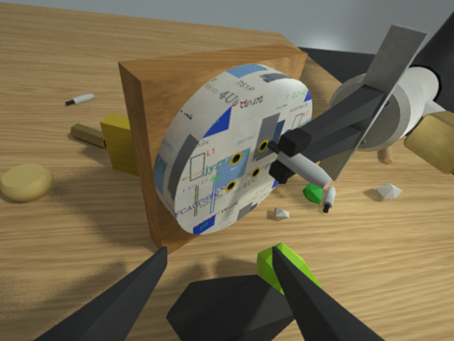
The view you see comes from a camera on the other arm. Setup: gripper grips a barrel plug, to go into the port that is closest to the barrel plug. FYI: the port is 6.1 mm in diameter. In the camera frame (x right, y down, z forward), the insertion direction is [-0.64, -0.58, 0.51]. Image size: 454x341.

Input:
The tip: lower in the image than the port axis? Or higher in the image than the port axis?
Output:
Higher
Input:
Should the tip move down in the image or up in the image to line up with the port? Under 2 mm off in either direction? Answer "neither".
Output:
Down
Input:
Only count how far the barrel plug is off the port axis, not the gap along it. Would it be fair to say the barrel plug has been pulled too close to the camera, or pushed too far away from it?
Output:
pulled
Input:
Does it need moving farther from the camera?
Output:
Yes.
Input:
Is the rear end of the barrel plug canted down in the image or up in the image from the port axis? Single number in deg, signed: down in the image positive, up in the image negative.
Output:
0
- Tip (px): (269, 143)
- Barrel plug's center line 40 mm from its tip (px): (326, 183)
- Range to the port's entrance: 14.6 cm
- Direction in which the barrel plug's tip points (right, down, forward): [-0.64, -0.58, 0.51]
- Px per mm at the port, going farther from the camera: 0.7
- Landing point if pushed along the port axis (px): (264, 140)
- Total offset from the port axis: 4.6 mm
